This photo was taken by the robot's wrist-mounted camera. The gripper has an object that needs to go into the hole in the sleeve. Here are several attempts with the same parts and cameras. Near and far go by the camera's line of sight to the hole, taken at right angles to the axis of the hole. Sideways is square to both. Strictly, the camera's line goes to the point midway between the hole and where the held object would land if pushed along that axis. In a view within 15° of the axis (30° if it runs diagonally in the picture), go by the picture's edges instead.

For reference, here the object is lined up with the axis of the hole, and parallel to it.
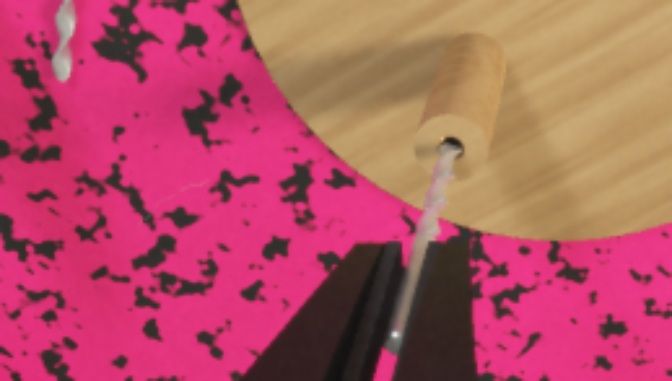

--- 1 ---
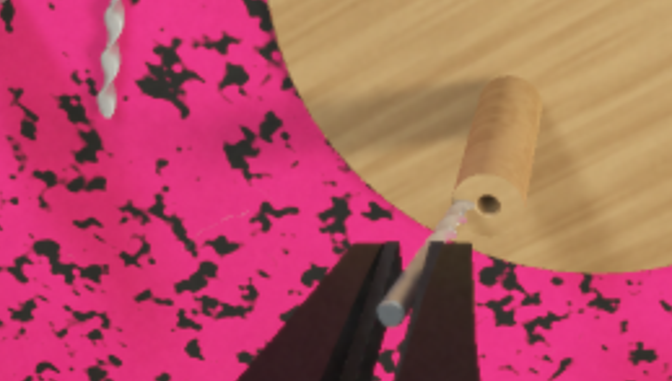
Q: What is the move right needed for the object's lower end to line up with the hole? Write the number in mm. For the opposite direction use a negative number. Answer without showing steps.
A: 4
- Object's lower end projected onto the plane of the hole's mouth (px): (465, 202)

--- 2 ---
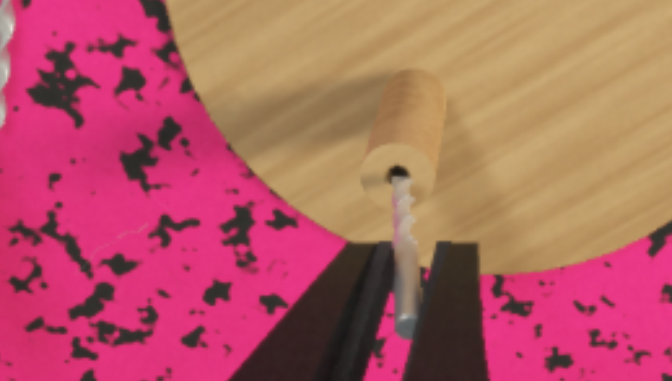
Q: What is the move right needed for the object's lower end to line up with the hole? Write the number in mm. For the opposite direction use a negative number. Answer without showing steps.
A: -1
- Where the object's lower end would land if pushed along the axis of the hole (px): (403, 177)

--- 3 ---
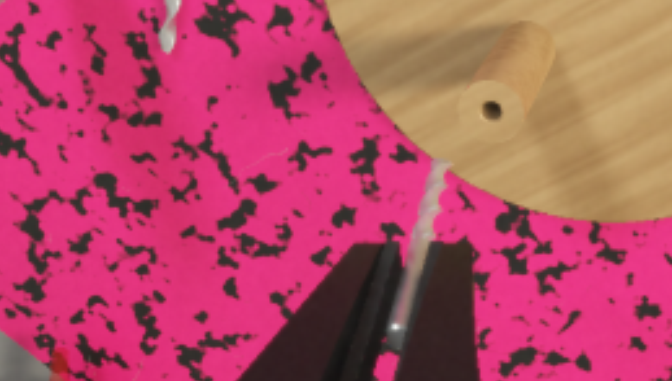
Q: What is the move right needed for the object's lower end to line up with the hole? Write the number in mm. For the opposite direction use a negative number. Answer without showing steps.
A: 3
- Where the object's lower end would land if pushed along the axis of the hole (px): (473, 111)

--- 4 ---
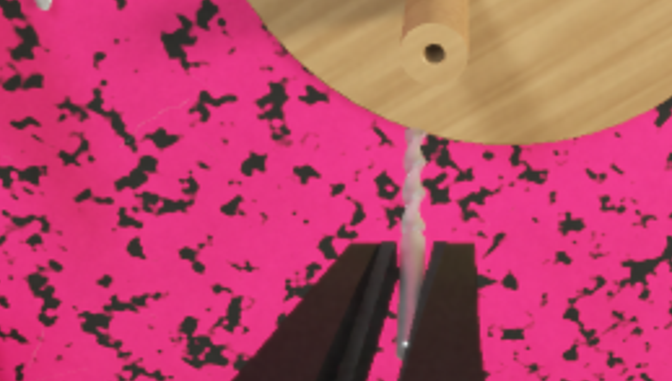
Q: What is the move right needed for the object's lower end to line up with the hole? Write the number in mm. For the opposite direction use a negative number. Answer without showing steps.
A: 2
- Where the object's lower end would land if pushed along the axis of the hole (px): (422, 63)

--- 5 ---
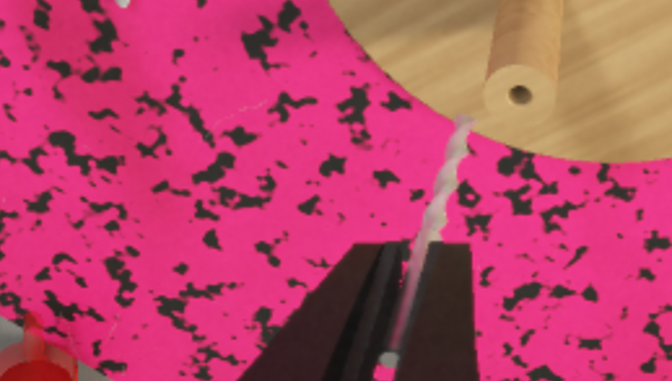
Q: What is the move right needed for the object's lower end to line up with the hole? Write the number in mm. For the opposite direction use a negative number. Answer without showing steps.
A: 9
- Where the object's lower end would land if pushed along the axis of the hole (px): (472, 88)

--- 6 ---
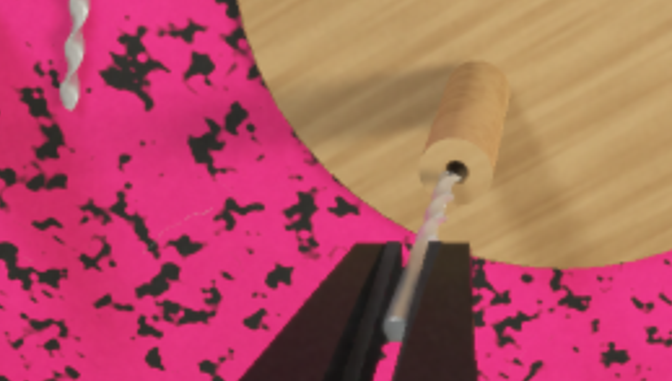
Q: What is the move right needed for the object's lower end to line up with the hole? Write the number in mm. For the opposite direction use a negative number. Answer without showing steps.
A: 1
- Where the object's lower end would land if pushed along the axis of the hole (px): (450, 176)

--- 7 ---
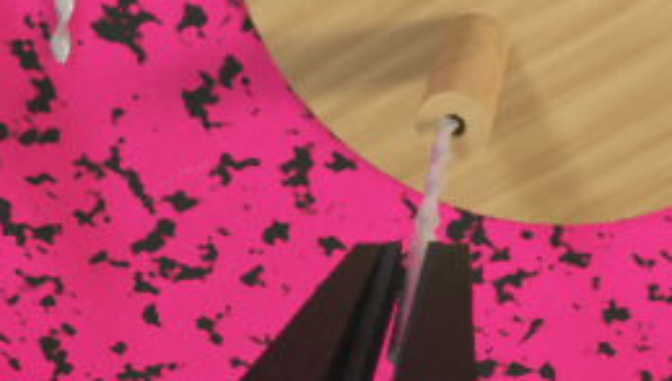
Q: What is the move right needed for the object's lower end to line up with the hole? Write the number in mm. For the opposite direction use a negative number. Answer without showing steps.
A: 1
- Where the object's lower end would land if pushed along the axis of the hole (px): (448, 121)
